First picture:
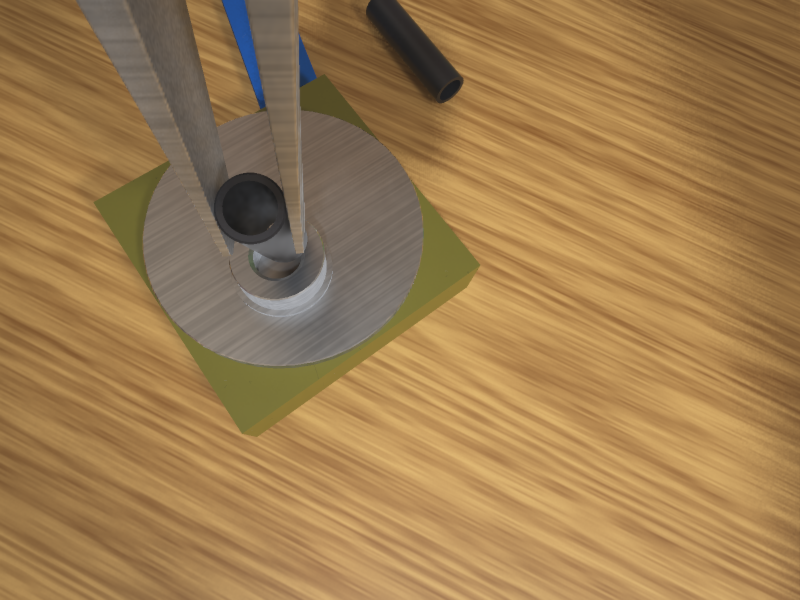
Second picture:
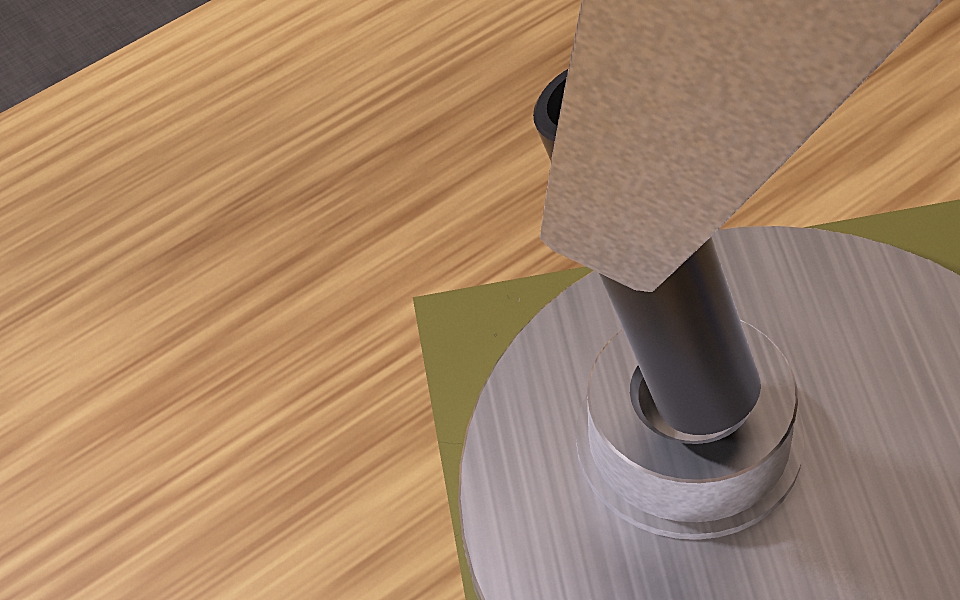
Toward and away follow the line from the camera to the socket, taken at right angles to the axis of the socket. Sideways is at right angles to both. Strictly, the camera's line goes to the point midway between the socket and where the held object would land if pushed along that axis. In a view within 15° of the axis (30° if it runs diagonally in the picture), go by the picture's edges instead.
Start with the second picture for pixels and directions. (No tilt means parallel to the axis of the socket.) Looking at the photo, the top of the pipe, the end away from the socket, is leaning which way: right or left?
left
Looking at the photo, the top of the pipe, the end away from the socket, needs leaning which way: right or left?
right
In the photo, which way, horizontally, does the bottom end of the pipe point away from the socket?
Right
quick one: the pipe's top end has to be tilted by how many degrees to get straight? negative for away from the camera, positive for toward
+3.9°
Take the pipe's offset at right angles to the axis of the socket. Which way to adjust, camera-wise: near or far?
Far.
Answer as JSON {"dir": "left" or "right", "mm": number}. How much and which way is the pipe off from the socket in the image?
{"dir": "right", "mm": 2}
